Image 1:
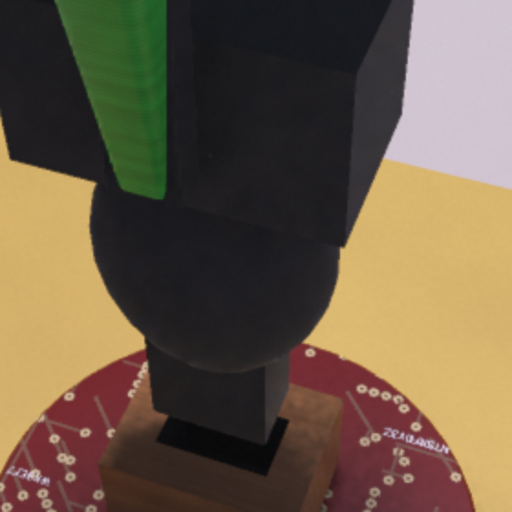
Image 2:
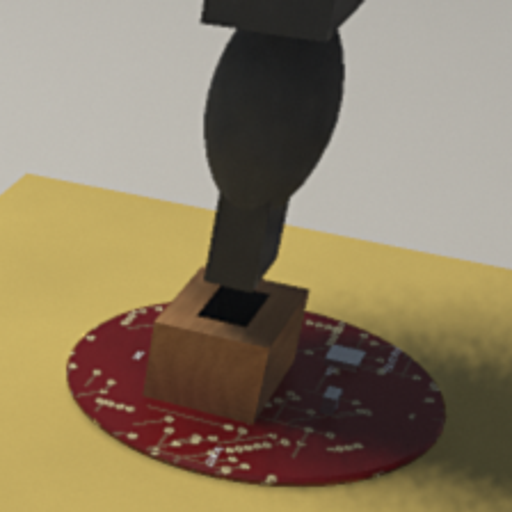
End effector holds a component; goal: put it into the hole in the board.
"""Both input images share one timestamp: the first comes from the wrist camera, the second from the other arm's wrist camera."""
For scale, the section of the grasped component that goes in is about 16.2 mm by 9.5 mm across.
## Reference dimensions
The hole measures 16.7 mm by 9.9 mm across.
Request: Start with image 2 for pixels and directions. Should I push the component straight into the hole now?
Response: Yes. It's lined up and straight, so push it straight in.
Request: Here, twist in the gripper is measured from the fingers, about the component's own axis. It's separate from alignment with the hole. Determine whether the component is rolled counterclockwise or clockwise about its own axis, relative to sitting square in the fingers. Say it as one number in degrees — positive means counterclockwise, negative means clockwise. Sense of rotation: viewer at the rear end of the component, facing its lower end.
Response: 0
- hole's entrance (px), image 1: (222, 430)
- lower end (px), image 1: (221, 402)
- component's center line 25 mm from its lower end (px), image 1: (215, 284)
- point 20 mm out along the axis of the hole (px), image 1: (218, 344)
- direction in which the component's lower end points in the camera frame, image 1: [0.02, 0.66, 0.75]
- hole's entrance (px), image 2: (233, 305)
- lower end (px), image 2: (240, 271)
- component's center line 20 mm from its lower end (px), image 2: (260, 171)
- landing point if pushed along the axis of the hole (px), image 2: (233, 305)
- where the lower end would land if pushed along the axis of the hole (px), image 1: (222, 430)
